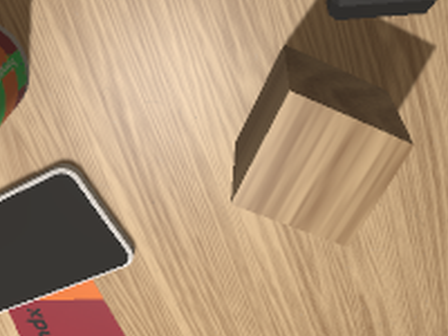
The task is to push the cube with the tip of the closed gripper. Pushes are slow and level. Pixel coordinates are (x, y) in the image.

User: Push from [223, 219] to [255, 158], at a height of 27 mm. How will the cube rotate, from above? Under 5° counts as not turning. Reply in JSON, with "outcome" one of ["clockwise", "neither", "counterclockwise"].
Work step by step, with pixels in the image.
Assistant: In the image, it goes mostly up.
The center of mass is at [315, 143].
The push's line passes left of the center of mass.
Pushing up, left of the center of mass, turns it clockwise.
Answer: {"outcome": "clockwise"}
